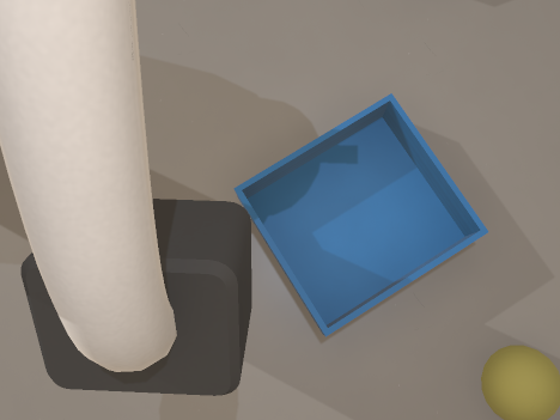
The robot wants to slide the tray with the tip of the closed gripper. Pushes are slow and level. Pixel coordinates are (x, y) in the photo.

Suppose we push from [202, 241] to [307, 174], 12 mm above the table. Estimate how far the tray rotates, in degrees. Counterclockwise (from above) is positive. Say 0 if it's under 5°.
-27
